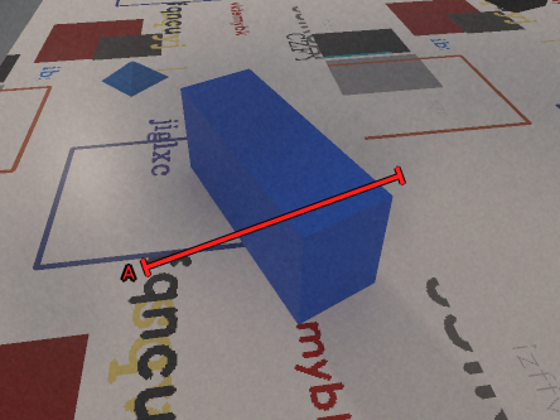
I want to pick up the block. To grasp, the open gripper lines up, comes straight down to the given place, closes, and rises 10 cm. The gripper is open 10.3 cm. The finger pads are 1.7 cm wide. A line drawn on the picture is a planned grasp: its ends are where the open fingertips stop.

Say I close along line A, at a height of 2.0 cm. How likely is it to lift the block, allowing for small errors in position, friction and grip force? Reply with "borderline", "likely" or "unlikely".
likely
